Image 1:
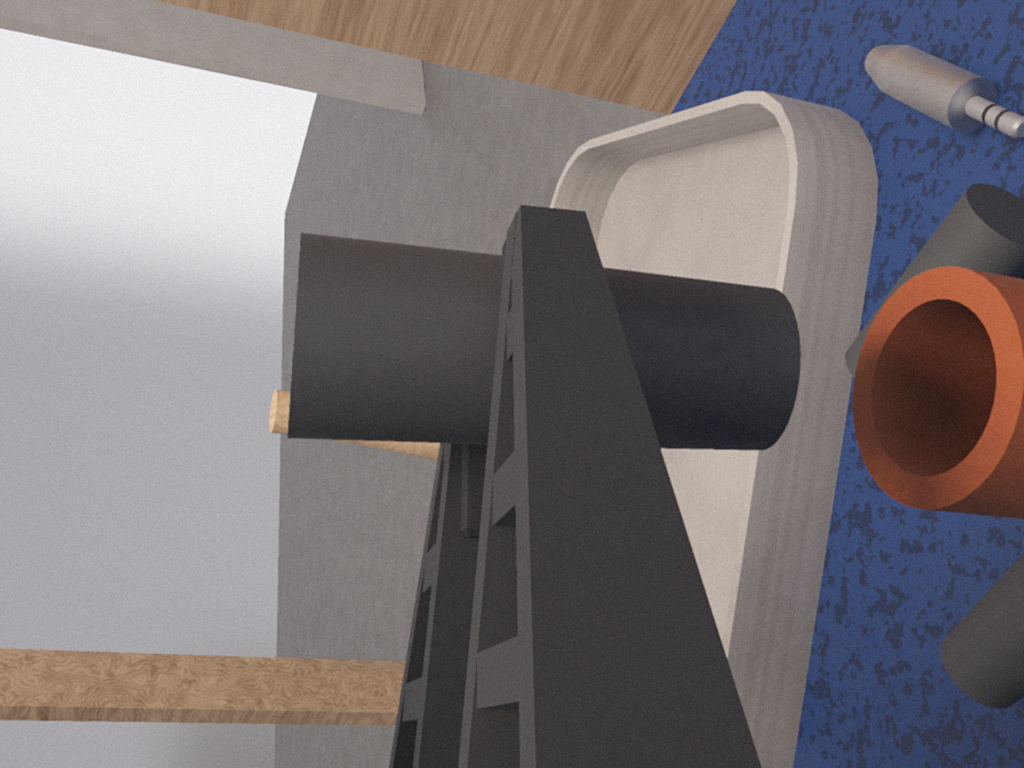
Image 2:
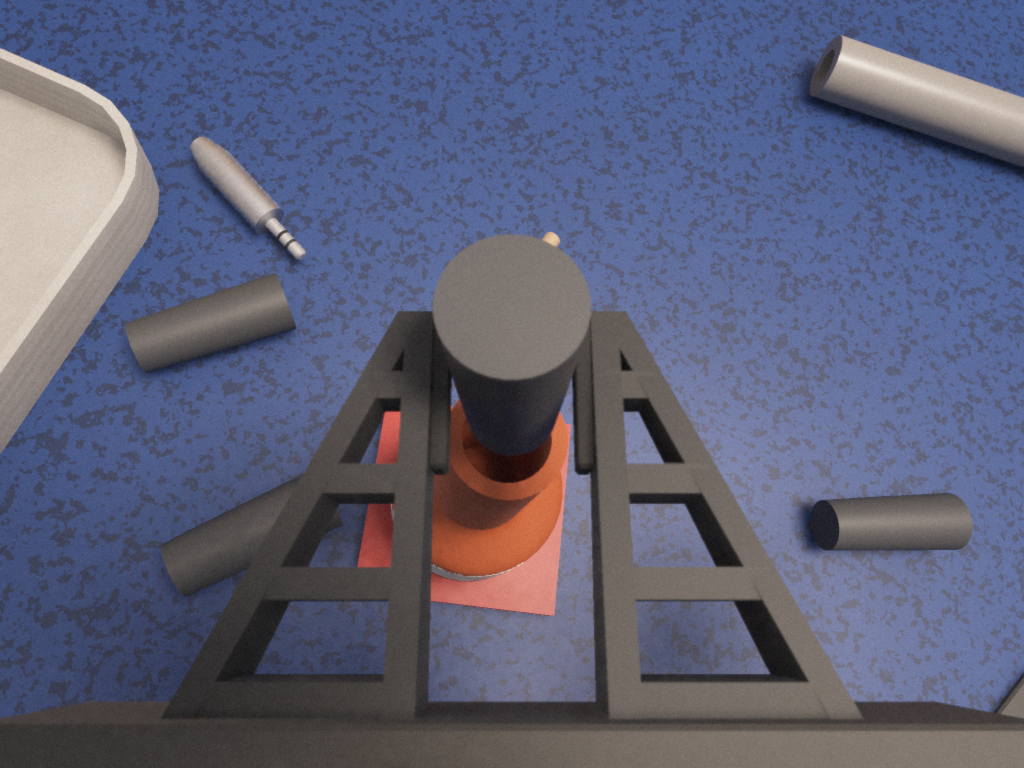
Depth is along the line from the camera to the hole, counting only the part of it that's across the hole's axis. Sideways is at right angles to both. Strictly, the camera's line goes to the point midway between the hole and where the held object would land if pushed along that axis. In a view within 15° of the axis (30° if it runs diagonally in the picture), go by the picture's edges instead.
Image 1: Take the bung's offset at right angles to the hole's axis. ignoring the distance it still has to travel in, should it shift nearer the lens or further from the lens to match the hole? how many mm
nearer the lens, 1.5 mm
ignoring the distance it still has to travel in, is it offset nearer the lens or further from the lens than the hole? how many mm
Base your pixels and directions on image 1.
further from the lens, 1.5 mm
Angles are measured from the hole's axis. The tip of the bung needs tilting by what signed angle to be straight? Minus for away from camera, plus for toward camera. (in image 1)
-7.9°
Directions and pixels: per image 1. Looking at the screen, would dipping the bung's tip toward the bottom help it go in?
Yes
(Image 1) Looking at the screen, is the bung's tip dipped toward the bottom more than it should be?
No
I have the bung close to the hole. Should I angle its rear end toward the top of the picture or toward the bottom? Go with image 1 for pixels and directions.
Top
